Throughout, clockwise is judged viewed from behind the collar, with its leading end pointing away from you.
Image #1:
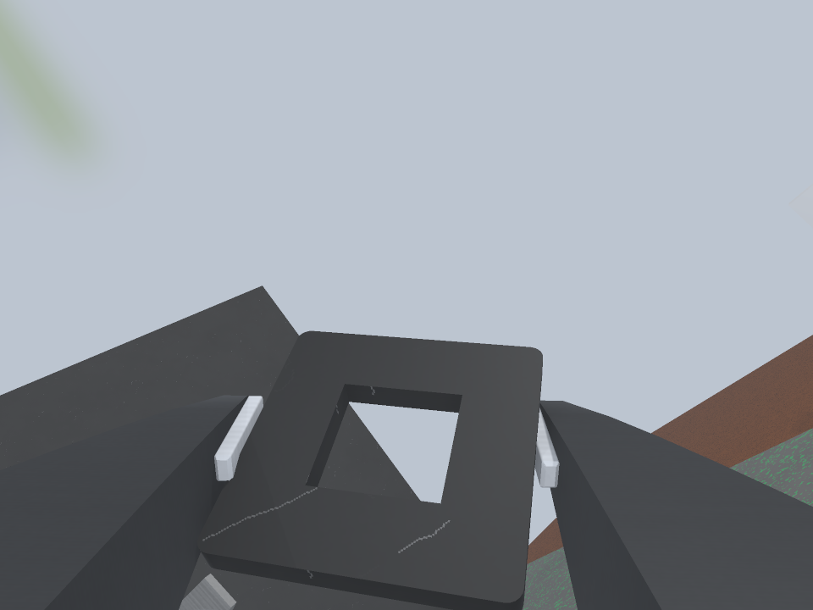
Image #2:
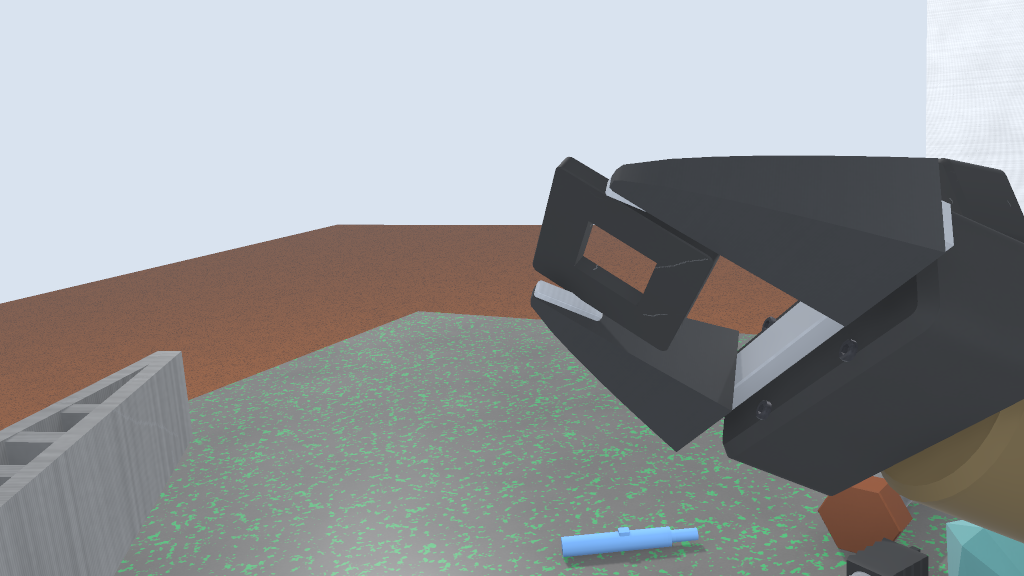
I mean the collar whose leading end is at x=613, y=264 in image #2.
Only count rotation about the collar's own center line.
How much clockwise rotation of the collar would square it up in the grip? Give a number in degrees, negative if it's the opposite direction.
-10.8
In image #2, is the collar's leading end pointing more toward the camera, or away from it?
toward
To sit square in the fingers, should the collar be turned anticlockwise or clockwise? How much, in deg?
anticlockwise, 10.8 deg
